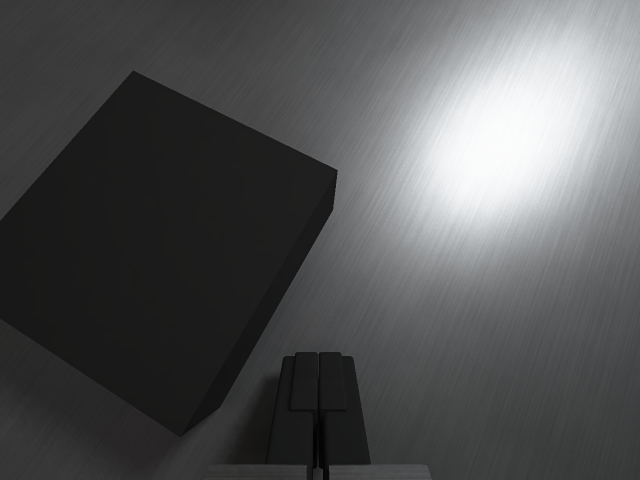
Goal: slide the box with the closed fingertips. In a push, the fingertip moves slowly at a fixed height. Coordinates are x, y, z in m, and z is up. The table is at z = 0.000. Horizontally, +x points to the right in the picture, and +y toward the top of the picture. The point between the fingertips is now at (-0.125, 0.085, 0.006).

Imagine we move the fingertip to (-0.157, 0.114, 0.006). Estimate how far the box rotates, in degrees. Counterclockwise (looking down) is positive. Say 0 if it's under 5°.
0

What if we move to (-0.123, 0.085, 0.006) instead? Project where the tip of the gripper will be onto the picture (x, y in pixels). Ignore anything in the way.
(323, 378)

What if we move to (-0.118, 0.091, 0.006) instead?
(338, 359)

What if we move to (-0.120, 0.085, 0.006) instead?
(334, 378)

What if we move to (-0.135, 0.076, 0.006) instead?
(290, 408)
